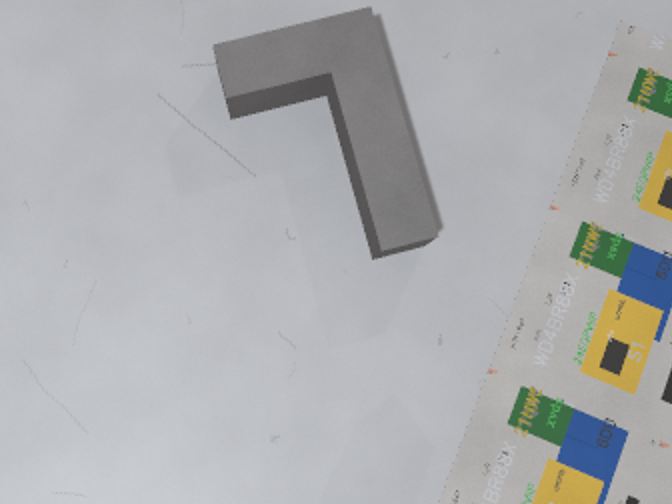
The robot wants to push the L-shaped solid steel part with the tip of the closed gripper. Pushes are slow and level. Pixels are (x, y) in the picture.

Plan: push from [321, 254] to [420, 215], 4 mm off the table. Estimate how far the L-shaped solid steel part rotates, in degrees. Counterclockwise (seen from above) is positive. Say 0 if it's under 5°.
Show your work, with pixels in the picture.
In the picture, it goes mostly right.
The center of mass is at [340, 115]. Projected to the push's height, it's at [338, 122].
The push's line passes below the center of mass.
Pushing right, below the center of mass, turns it counterclockwise.
Answer: 31
